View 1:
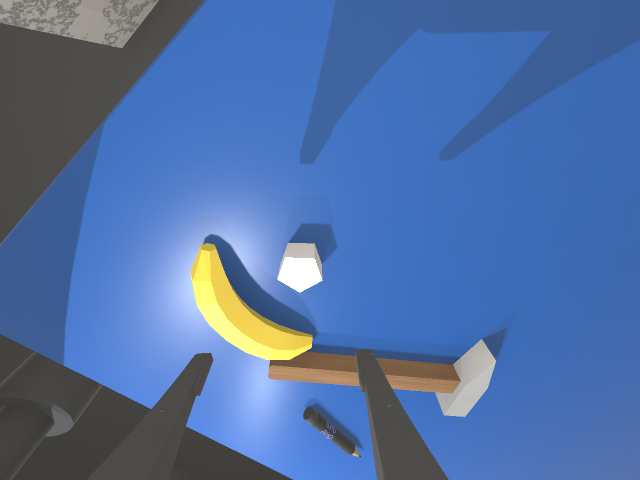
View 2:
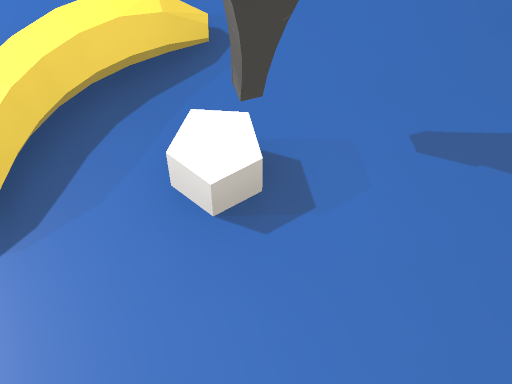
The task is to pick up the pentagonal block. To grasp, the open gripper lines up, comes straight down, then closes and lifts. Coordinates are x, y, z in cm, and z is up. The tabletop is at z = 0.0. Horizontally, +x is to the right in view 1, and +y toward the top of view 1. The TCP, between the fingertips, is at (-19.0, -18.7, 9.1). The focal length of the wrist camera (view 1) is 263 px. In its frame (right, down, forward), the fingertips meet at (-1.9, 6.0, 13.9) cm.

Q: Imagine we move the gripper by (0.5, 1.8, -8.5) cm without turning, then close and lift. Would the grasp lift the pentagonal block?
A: No

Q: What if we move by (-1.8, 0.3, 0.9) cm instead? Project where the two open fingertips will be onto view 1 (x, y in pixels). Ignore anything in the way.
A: (168, 369) and (322, 365)

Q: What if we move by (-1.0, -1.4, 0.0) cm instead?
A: (200, 372) and (335, 369)

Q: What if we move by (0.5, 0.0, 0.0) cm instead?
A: (222, 355) and (365, 352)

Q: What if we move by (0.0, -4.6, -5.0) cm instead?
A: (246, 337) and (343, 335)

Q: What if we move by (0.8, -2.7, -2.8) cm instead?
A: (246, 344) and (358, 341)

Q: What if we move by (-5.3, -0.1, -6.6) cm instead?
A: (172, 279) and (273, 277)
